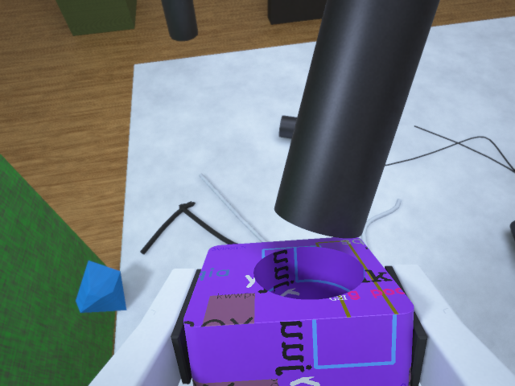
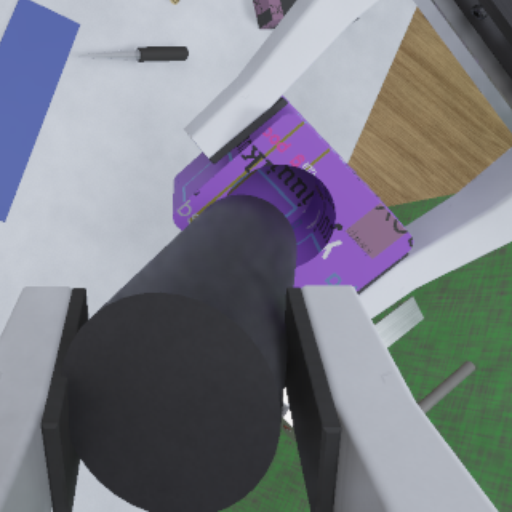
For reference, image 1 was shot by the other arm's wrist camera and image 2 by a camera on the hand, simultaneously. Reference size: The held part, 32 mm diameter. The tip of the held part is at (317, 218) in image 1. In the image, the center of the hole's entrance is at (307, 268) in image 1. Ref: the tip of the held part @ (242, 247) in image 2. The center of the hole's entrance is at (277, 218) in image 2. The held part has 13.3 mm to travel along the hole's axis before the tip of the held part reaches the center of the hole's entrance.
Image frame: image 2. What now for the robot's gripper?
Swing the held part's tail end 7 deg to the right and 16 deg further from the camera, pivoting on its leading end. Move the held part 13 mm to the right. Then guide it straight in.
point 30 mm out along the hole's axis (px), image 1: (304, 181)
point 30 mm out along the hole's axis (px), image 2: (294, 260)
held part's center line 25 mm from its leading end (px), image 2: (233, 266)
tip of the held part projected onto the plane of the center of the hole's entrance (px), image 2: (238, 229)
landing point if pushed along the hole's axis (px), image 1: (318, 253)
